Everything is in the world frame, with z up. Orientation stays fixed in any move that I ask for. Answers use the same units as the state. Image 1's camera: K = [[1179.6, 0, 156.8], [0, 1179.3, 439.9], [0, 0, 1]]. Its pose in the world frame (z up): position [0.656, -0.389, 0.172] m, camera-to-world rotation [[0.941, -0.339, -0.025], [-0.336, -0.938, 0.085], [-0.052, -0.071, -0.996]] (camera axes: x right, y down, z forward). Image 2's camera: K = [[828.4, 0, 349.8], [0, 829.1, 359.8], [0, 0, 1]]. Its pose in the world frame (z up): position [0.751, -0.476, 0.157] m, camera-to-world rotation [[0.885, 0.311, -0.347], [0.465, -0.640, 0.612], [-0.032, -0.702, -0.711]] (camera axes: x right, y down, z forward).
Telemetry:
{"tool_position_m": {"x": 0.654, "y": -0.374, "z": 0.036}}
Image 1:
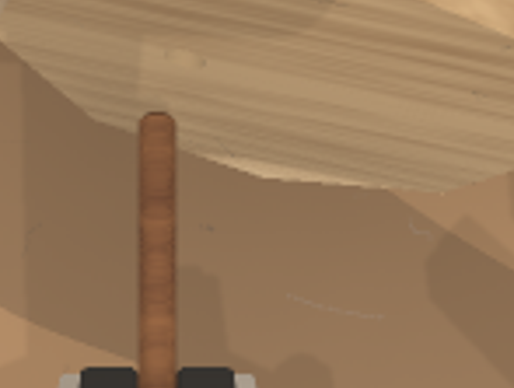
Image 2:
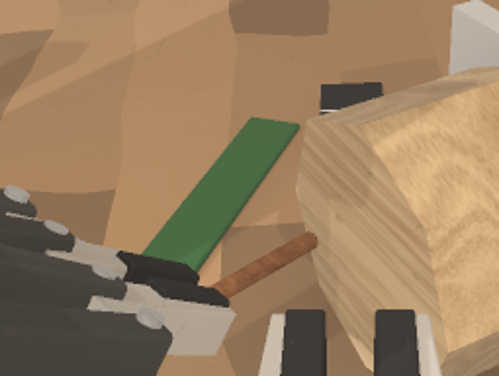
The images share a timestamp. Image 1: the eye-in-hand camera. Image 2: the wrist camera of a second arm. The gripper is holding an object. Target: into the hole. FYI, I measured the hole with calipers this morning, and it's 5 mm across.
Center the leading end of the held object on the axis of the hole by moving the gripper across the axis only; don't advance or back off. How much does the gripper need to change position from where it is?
{"x": 0.002, "y": -0.001, "z": 0.003}

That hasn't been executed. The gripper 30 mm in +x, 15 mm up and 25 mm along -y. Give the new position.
{"x": 0.684, "y": -0.399, "z": 0.051}
